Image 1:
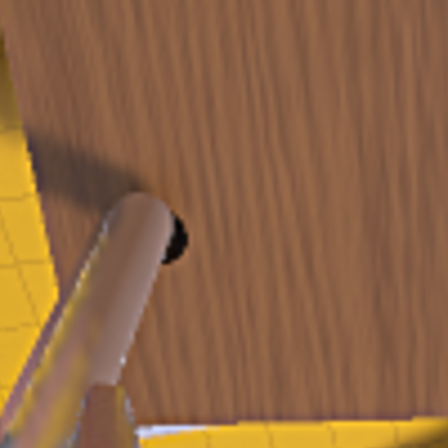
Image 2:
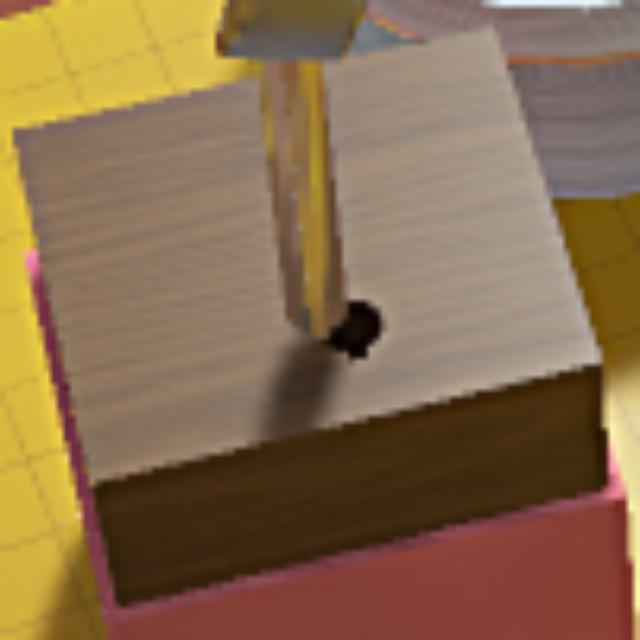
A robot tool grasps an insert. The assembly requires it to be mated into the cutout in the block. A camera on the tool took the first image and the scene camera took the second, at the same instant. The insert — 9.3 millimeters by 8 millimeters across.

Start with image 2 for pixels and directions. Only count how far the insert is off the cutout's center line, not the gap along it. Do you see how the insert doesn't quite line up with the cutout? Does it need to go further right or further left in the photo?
It needs to go further right.

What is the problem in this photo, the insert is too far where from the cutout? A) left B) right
A

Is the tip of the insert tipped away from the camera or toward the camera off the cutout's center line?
Toward

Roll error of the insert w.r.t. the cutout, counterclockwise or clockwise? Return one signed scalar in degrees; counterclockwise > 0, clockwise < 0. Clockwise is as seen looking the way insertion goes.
-5.5
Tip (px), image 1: (142, 221)
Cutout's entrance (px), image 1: (156, 236)
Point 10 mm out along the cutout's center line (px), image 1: (138, 265)
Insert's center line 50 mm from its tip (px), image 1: (57, 423)
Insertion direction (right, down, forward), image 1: [0.01, -0.49, 0.87]
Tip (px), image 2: (316, 309)
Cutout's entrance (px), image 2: (350, 325)
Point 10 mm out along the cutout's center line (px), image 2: (344, 278)
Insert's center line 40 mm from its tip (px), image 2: (291, 89)
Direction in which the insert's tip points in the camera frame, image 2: [-0.05, 0.71, 0.70]
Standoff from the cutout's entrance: 5 mm
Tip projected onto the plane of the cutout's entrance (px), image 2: (319, 333)
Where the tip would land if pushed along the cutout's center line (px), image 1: (151, 207)
